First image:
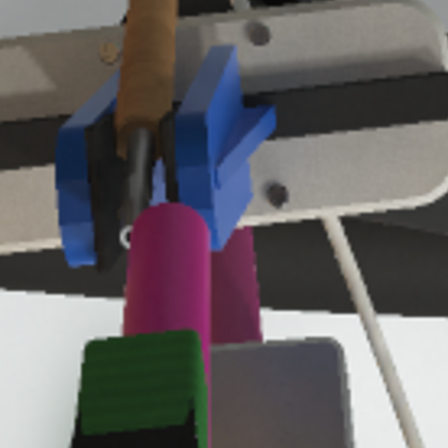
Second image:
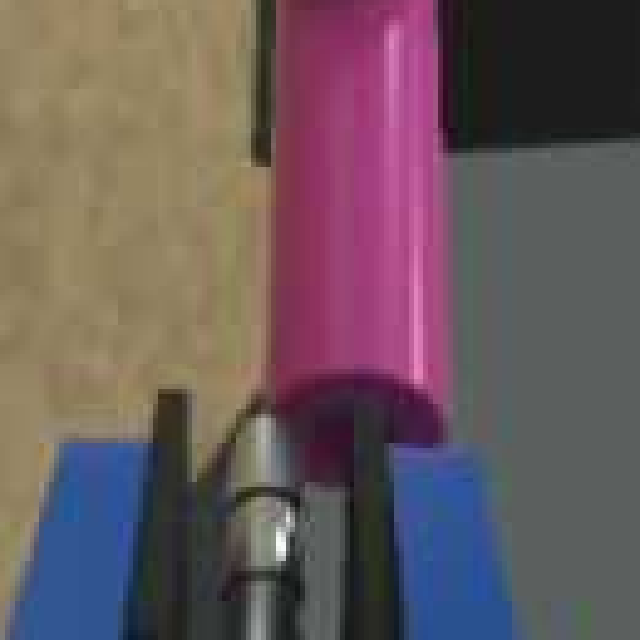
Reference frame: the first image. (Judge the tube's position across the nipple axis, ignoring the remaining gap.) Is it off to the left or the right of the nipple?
right

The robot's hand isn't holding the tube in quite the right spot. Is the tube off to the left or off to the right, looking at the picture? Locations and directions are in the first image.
It's off to the right.

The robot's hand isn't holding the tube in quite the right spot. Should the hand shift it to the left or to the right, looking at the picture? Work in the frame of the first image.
It should shift it to the left.

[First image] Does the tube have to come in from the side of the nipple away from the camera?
No

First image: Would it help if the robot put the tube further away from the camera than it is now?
Yes
